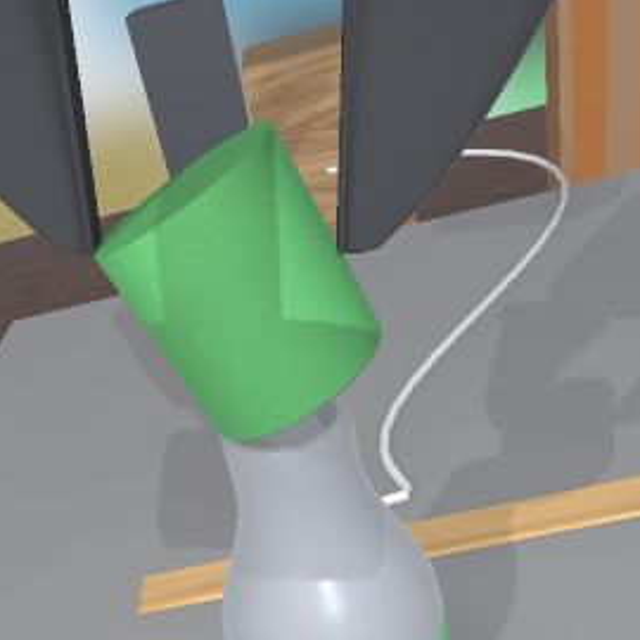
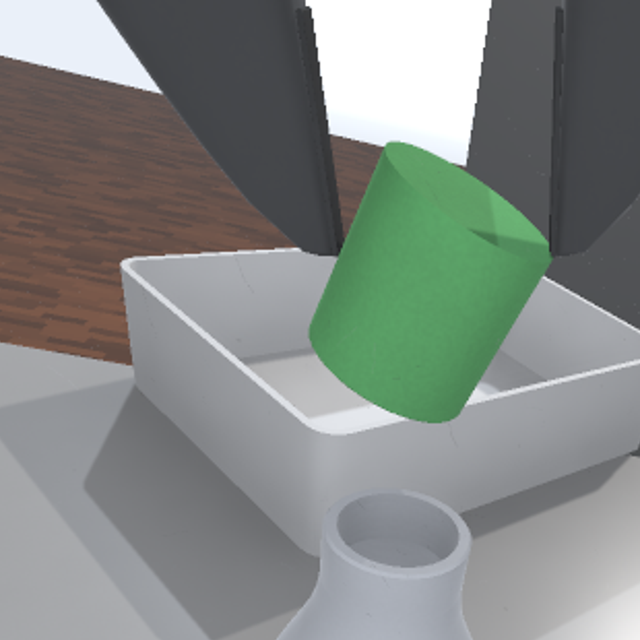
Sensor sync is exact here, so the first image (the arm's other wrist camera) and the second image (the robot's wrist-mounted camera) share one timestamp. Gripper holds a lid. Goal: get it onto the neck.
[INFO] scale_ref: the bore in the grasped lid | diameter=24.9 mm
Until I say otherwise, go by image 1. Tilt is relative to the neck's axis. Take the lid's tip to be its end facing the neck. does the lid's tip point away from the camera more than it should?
no
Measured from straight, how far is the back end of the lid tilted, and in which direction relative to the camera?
2°, away from the camera
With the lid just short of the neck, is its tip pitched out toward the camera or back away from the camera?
Out toward the camera
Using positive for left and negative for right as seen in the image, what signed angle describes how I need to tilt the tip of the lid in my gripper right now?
19°
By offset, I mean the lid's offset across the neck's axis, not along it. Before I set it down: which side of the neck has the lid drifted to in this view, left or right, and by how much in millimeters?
Right, 4 millimeters
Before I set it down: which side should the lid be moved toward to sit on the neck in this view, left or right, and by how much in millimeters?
Left, 4 millimeters
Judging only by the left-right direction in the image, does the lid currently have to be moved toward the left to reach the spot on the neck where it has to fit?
Yes
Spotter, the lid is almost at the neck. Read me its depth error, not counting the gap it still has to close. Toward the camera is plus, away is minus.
+23 mm
